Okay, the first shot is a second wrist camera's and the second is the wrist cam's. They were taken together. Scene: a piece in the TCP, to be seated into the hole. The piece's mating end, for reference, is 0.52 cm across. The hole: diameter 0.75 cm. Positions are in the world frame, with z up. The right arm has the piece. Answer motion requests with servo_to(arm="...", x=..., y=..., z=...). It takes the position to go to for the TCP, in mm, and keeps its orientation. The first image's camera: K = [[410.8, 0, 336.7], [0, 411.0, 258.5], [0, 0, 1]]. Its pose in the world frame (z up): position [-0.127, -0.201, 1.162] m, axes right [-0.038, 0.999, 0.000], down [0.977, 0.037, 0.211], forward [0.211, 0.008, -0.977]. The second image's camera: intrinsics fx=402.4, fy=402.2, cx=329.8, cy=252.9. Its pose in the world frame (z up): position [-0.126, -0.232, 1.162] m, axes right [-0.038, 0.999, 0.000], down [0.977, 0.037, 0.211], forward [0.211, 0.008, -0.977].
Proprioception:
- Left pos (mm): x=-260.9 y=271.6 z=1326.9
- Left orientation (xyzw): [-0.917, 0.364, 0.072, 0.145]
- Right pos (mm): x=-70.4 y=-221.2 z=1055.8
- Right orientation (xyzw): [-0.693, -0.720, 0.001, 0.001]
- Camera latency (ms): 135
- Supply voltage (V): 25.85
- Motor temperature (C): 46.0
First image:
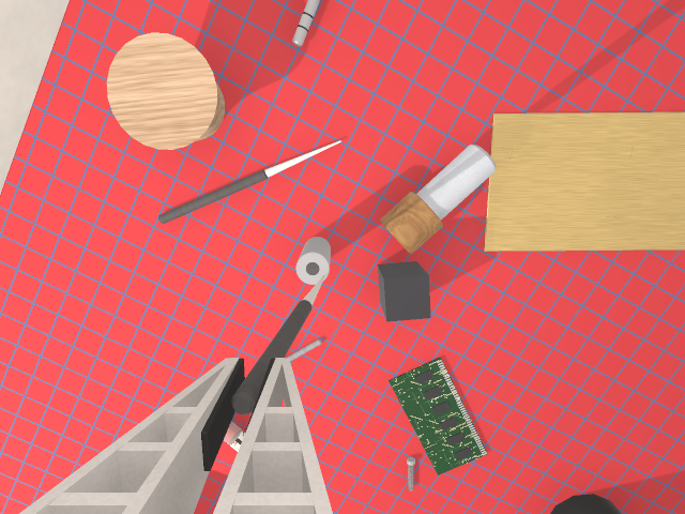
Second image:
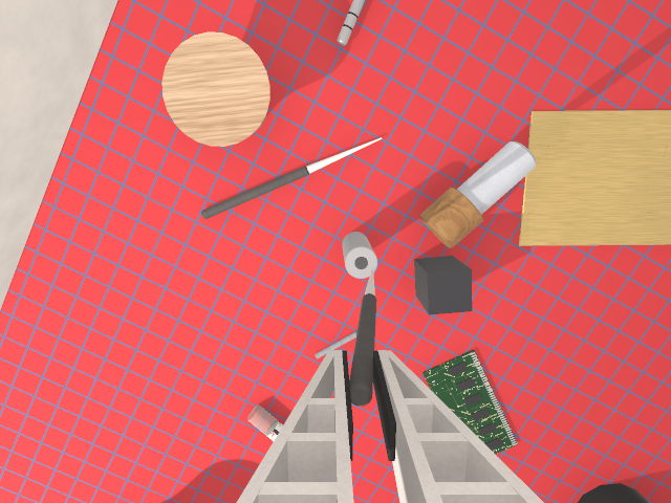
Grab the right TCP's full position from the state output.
x=-70.4 y=-221.2 z=1055.8
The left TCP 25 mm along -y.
servo_to(arm="left", x=-260.9, y=246.6, z=1326.9)
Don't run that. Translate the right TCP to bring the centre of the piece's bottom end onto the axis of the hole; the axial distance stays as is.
servo_to(arm="right", x=-74.3, y=-227.6, z=1055.8)
